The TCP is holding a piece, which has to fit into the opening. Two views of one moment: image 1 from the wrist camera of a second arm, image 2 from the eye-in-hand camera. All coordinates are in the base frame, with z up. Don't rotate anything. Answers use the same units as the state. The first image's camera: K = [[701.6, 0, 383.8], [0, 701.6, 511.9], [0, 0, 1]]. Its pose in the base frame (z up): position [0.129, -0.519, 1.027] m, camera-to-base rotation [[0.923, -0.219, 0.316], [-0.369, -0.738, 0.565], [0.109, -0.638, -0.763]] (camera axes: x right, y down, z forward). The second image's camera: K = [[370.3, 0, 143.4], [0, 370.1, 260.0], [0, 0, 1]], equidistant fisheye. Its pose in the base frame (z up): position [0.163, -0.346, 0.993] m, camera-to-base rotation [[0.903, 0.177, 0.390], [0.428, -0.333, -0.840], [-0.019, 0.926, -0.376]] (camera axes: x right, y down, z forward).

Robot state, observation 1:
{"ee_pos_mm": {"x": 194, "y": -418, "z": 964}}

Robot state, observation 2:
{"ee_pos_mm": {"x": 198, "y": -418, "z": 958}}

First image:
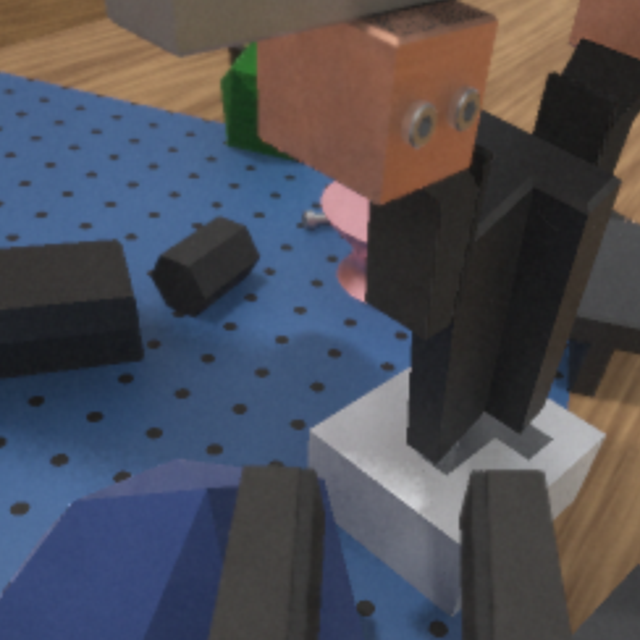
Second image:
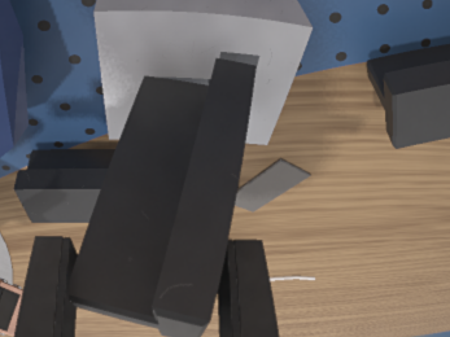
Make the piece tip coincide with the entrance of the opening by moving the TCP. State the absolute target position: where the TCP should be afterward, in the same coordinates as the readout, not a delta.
{"x": 201, "y": -421, "z": 953}
